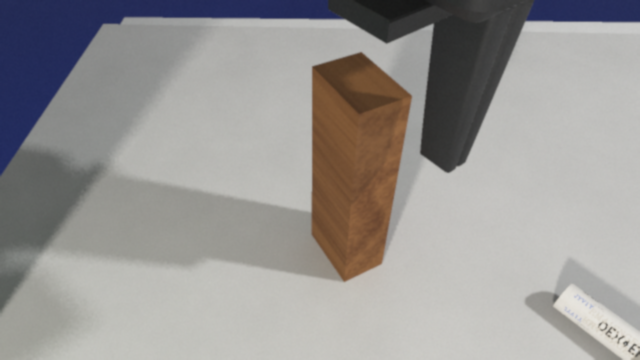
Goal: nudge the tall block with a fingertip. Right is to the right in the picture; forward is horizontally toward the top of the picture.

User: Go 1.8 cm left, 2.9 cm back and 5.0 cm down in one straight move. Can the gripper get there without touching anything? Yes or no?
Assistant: Yes
